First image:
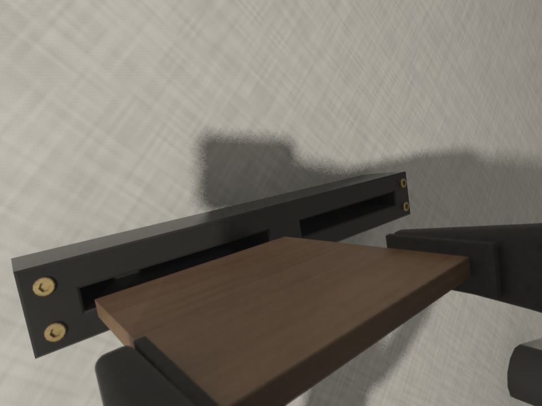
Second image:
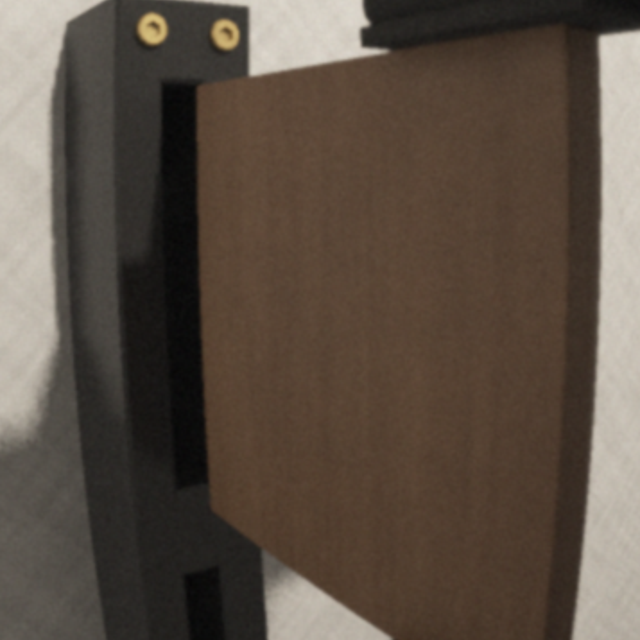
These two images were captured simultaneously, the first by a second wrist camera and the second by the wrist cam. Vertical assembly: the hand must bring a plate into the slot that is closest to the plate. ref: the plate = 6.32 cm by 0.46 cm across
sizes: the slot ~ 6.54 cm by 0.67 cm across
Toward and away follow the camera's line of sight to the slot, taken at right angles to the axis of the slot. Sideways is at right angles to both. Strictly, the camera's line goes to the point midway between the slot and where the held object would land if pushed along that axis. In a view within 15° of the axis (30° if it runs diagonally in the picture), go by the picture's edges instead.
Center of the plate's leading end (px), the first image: (206, 269)
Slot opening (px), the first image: (191, 264)
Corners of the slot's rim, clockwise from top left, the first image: (79, 288), (268, 230), (271, 247), (85, 311)
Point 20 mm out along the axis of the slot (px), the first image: (221, 274)
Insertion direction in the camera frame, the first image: [-0.60, 0.00, 0.80]
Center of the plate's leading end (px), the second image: (214, 306)
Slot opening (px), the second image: (186, 294)
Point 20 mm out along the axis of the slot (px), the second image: (249, 315)
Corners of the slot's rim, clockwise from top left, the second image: (163, 82), (202, 83), (214, 483), (178, 491)
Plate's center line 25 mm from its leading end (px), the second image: (312, 339)
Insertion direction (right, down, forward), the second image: [-0.60, 0.00, 0.80]
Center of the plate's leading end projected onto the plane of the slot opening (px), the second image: (185, 296)
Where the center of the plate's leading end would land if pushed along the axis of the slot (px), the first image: (192, 265)
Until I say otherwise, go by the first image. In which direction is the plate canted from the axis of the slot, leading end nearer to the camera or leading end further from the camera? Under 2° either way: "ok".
ok
